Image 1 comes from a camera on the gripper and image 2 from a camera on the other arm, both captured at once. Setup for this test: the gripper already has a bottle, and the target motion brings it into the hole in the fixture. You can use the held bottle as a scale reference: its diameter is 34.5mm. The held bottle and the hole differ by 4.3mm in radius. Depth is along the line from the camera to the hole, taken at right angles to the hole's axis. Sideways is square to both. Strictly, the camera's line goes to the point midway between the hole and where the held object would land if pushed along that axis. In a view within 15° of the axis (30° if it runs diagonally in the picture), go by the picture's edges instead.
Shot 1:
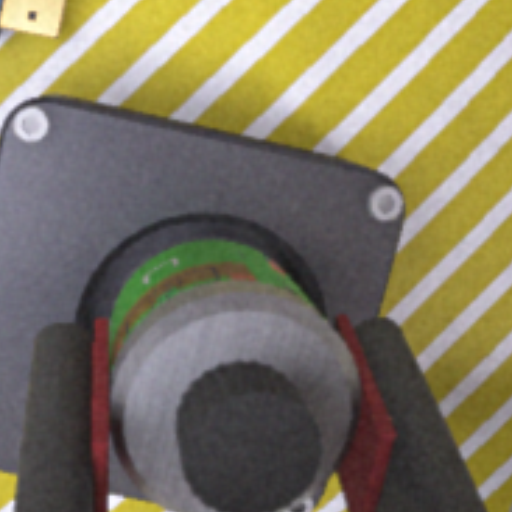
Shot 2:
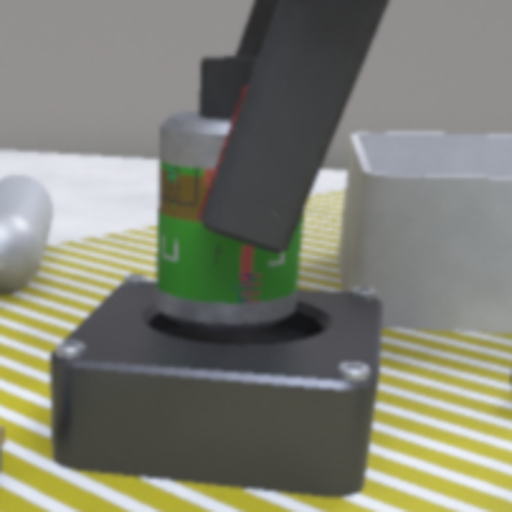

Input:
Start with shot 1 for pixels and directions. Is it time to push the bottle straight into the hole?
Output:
Yes. It's lined up and straight, so push it straight in.
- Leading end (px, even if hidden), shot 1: [204, 326]
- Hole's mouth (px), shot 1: [202, 338]
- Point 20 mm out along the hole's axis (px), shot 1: [214, 374]
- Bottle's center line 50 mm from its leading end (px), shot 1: [244, 434]
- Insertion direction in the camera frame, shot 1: [0.00, -0.07, 1.00]
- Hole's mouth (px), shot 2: [235, 316]
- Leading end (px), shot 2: [224, 312]
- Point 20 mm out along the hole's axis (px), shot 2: [240, 234]
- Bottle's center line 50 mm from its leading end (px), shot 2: [237, 93]
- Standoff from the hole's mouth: 1.1 mm
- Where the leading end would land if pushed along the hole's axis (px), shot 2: [224, 316]
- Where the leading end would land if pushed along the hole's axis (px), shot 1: [204, 324]
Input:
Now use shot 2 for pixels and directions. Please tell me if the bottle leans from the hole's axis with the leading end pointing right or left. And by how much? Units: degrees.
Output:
0°
